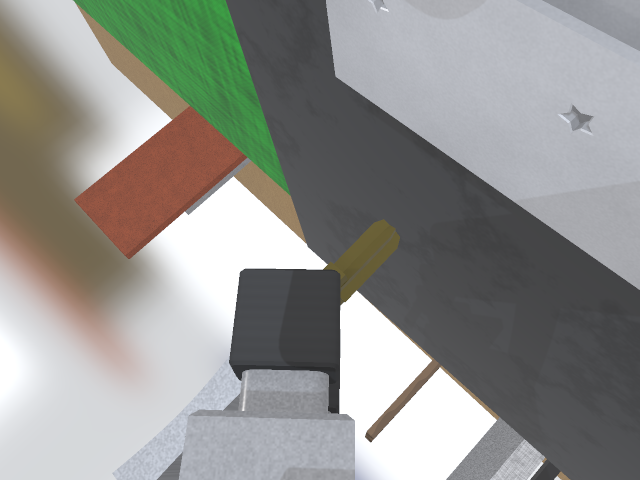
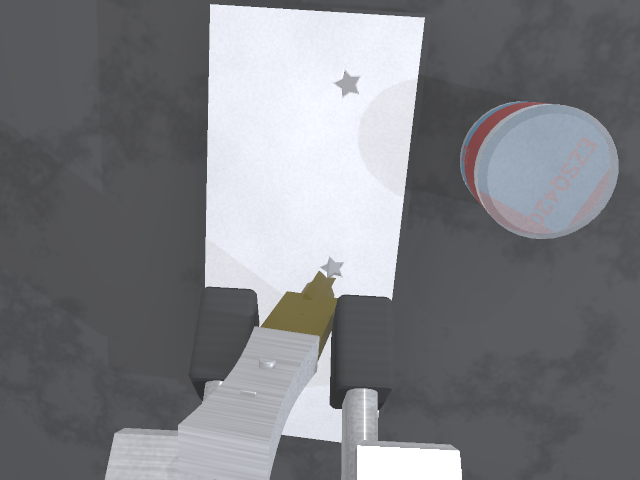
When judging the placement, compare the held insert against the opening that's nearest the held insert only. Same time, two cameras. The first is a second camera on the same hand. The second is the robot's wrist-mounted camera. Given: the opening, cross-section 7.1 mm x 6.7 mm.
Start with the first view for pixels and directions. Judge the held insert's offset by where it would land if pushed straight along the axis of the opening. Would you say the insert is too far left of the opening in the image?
Yes

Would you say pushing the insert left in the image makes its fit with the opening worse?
Yes

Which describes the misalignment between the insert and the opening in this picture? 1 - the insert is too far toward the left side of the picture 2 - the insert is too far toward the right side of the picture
1

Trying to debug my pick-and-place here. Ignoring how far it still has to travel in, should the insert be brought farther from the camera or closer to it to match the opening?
Closer

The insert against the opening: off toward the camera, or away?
away

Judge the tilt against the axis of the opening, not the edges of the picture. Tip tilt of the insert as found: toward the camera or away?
As found, the tip is tilted 5° toward the camera.
